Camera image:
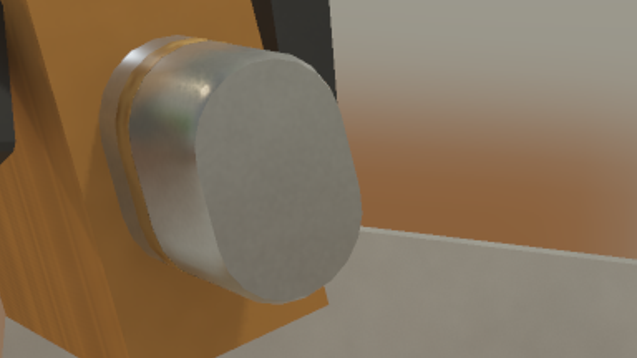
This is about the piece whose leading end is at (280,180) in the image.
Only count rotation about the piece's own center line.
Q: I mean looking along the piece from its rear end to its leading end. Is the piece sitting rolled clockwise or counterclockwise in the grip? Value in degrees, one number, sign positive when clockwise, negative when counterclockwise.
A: 23
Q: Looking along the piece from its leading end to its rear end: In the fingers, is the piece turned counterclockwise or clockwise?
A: Counterclockwise
